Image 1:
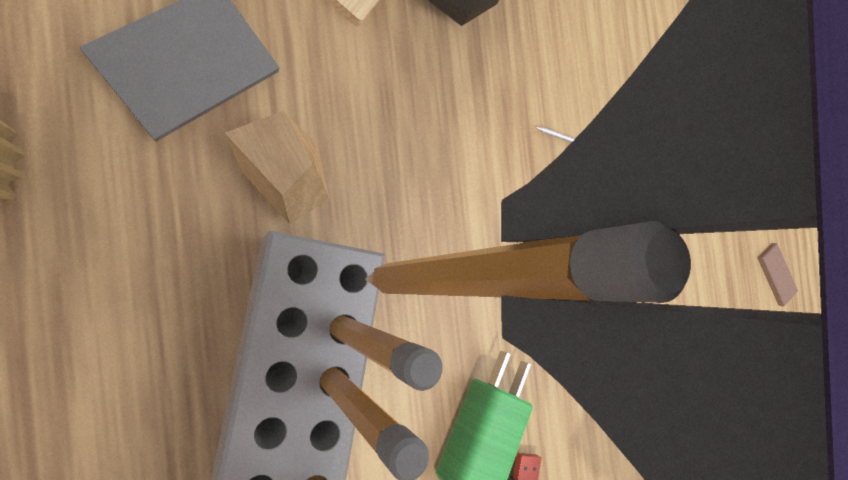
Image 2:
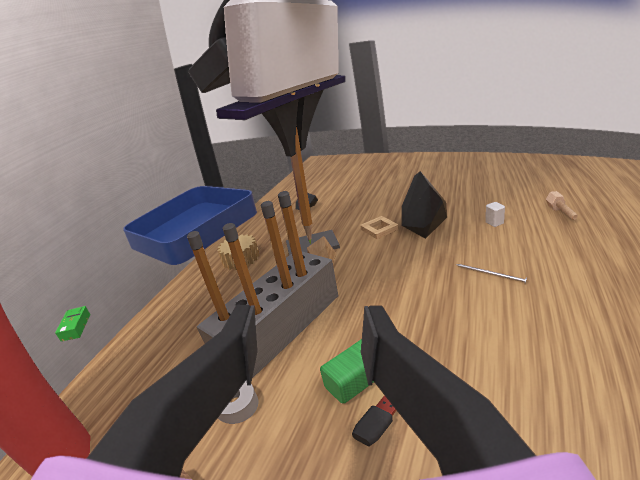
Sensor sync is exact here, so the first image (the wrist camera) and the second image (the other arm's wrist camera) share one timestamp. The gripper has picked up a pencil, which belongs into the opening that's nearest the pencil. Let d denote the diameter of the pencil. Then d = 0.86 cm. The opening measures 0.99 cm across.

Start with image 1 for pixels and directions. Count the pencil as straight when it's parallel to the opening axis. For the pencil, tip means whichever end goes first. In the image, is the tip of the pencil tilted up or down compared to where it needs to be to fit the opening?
down
